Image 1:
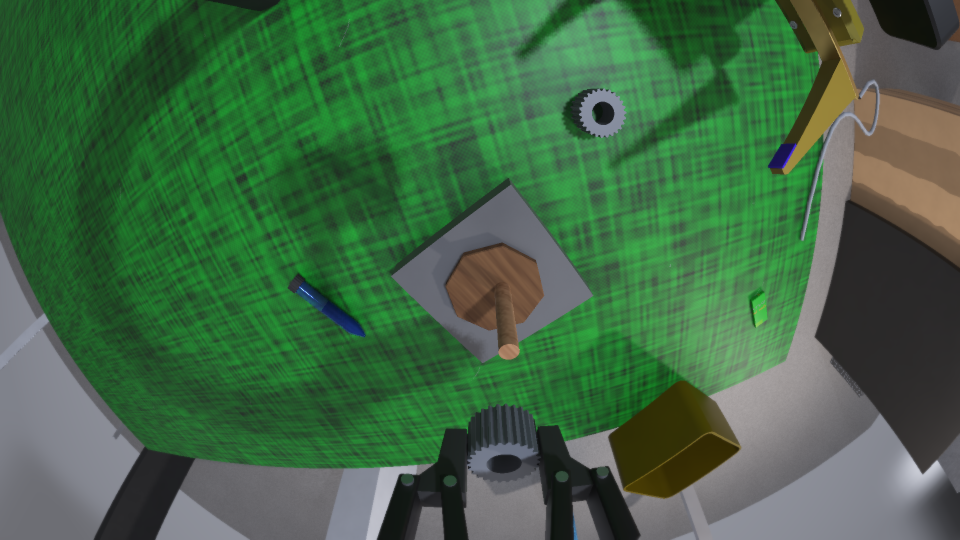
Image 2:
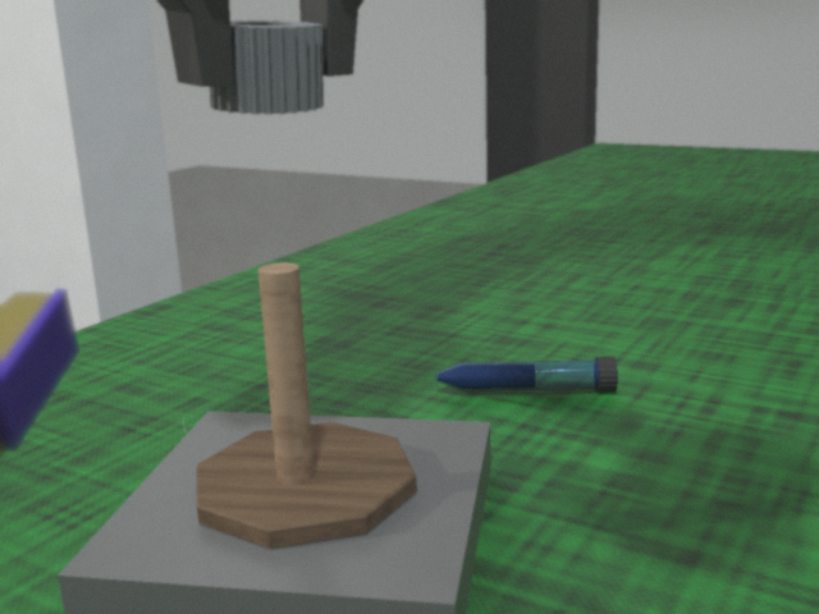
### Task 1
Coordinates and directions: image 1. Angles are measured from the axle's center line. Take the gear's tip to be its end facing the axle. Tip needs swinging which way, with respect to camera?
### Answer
Toward the camera.

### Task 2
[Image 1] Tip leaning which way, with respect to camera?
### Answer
Away from the camera.

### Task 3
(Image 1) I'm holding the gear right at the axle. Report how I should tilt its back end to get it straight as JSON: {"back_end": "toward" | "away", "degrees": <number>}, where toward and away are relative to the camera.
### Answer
{"back_end": "away", "degrees": 4}

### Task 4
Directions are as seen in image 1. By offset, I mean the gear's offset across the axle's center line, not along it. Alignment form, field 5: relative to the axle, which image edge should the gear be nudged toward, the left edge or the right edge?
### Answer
Right edge

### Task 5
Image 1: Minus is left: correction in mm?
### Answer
6.2 mm

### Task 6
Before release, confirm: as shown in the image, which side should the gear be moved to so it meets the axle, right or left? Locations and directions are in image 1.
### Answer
Right

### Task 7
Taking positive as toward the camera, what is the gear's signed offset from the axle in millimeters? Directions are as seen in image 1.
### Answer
-6.8 mm

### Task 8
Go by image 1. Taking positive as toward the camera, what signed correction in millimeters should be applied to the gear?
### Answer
+6.8 mm
